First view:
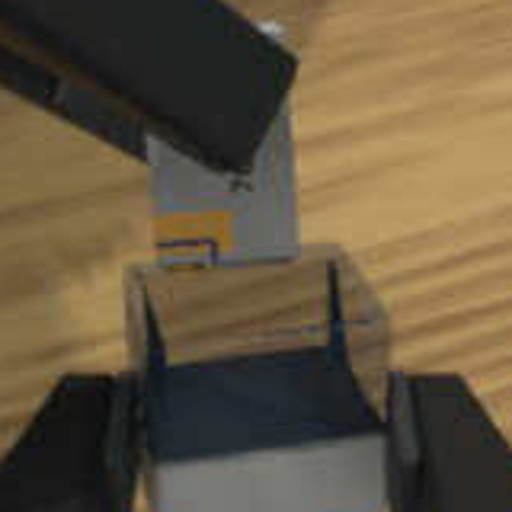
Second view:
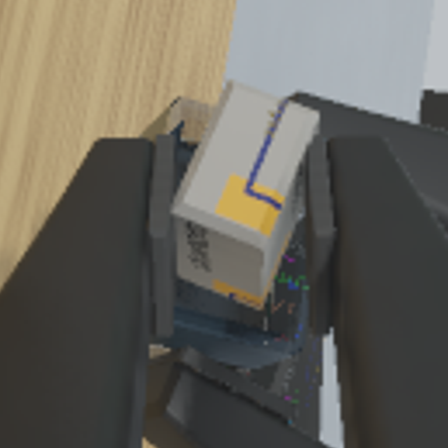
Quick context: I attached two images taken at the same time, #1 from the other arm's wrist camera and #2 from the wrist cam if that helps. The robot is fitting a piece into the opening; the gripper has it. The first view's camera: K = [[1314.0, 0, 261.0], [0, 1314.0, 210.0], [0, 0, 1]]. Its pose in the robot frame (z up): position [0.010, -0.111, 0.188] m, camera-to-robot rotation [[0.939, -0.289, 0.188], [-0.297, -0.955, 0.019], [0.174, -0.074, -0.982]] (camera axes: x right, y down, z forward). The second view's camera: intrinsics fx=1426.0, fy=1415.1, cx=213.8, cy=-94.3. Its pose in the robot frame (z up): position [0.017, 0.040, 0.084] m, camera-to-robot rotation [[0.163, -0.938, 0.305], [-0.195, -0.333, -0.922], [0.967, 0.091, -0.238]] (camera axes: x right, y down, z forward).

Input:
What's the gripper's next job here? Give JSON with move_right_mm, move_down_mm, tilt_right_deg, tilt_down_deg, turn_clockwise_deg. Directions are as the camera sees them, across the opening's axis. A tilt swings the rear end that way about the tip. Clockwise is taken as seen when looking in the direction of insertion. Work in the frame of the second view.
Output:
{"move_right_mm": 0.3, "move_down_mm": -2.2, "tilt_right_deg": 19, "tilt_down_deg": 5, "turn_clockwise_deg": -13}
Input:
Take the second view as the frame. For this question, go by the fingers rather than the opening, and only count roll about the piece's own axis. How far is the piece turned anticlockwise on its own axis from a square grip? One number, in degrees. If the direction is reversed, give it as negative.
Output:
-23
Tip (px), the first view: [230, 264]
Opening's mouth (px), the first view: [252, 291]
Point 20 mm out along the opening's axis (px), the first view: [248, 110]
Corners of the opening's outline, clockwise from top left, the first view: [141, 269], [327, 248], [370, 314], [165, 340]
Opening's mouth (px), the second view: [237, 221]
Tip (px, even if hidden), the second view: [245, 234]
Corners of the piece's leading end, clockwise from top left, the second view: [235, 171], [298, 195], [255, 300], [191, 274]
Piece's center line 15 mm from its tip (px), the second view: [245, 189]
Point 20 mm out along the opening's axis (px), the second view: [304, 177]
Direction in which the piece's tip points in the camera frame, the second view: [0.02, 0.50, 0.87]
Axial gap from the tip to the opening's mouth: 3.5 mm
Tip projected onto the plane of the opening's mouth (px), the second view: [234, 241]
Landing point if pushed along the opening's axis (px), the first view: [231, 294]
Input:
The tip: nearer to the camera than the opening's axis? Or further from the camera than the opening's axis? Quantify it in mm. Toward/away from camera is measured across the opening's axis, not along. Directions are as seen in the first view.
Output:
0.5 mm nearer
